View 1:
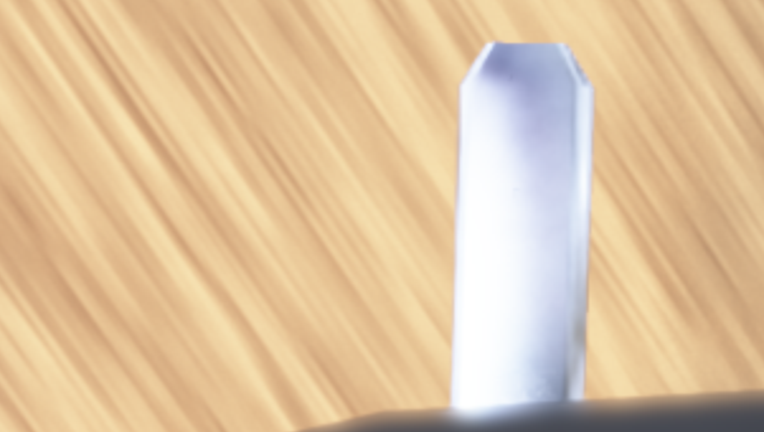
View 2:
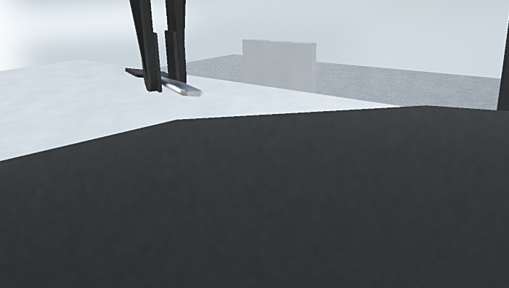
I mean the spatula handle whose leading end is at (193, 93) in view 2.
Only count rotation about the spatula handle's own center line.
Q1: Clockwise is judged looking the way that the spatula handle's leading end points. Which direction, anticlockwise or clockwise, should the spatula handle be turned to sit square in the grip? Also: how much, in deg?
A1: Clockwise, 11 deg
